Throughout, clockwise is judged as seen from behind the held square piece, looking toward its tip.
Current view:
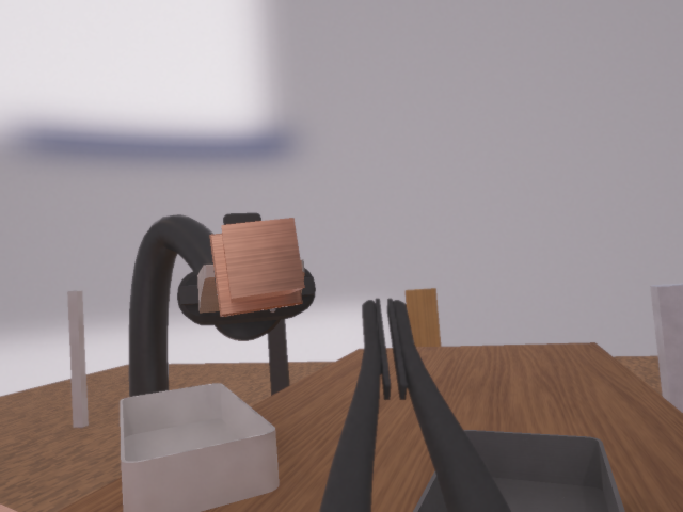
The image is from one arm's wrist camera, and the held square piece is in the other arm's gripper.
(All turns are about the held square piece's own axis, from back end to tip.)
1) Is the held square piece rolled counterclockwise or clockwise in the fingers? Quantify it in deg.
Clockwise, 4.2°
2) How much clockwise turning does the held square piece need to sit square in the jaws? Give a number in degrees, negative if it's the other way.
-4.2
